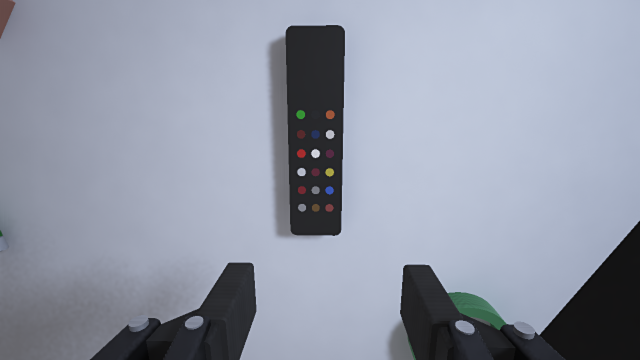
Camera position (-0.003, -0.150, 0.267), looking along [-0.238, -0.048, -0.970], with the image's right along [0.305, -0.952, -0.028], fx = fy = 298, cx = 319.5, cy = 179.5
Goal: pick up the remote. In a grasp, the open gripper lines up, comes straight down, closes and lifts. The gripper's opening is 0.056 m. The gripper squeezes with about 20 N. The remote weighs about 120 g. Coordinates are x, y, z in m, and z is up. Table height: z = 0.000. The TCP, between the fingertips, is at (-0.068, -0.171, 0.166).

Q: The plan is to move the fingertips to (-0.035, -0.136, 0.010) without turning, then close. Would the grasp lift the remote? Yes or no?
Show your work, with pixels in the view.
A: Open fingertips: (269, 137) and (334, 137)
Their height above the table: 0.010 m
Way in: a finger hits the remote at (335, 125).
Answer: No
